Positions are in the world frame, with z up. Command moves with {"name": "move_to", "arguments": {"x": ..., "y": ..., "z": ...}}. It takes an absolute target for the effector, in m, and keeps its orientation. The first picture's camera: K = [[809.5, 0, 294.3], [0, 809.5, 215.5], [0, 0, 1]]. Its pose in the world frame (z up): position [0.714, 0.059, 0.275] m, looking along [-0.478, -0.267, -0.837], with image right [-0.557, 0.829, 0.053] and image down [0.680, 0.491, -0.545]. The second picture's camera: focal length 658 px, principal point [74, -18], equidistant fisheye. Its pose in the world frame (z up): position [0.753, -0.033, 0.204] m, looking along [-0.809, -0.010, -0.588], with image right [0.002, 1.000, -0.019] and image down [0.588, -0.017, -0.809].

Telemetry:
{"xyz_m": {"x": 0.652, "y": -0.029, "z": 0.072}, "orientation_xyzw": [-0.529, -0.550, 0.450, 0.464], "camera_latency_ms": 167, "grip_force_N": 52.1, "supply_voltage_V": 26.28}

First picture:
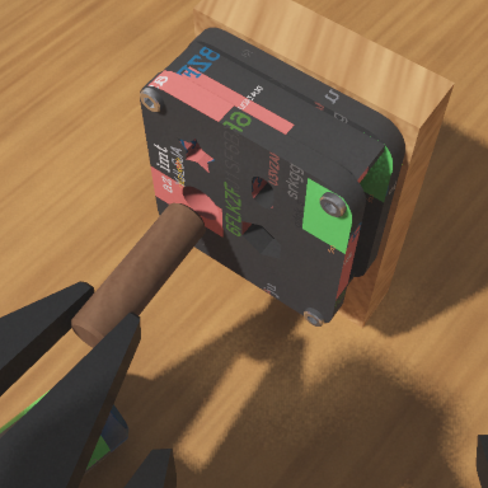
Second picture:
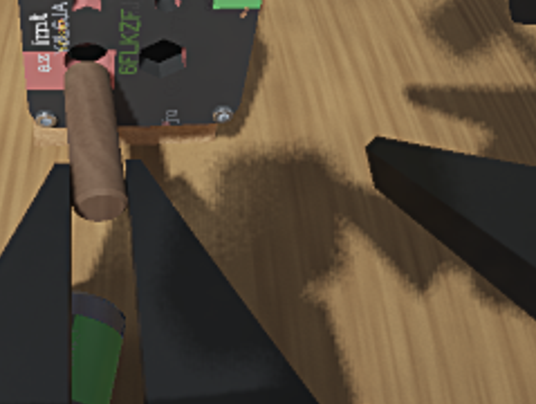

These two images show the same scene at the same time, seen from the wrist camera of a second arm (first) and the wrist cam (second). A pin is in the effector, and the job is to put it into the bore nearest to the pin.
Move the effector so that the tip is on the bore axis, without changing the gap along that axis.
{"name": "move_to", "arguments": {"x": 0.652, "y": -0.029, "z": 0.073}}
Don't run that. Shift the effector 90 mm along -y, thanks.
{"name": "move_to", "arguments": {"x": 0.652, "y": -0.119, "z": 0.072}}
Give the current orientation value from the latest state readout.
[-0.529, -0.550, 0.450, 0.464]
